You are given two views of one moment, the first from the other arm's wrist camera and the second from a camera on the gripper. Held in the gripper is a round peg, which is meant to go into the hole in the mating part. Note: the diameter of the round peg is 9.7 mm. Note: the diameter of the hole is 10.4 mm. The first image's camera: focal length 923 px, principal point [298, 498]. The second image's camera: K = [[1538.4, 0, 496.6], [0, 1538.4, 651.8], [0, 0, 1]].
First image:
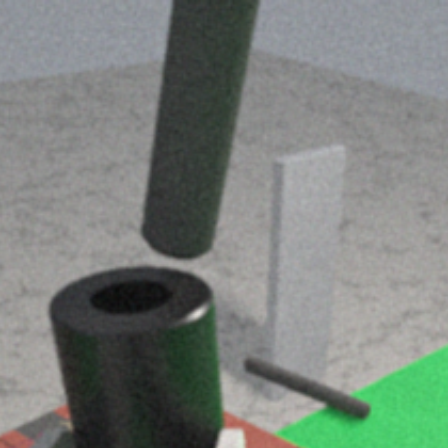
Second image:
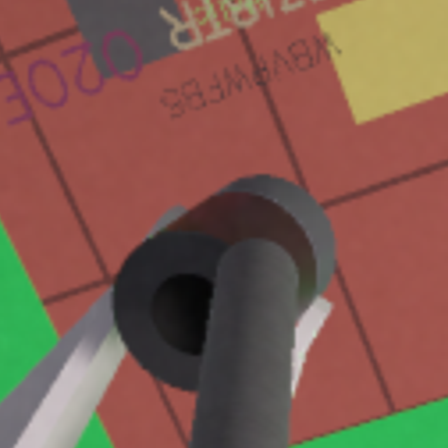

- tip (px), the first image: [175, 247]
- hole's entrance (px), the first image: [131, 296]
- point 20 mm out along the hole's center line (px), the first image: [107, 131]
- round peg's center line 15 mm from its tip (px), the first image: [194, 135]
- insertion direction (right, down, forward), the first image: [0.03, 0.81, 0.59]
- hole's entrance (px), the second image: [191, 314]
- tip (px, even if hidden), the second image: [258, 272]
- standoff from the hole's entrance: 2 mm
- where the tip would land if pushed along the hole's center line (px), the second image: [262, 268]
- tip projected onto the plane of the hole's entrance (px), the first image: [177, 263]

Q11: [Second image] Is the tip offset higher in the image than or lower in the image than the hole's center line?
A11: higher

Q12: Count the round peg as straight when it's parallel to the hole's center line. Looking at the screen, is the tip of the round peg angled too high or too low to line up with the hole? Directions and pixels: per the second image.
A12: Too high

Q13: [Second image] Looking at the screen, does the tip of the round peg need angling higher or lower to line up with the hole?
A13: Lower
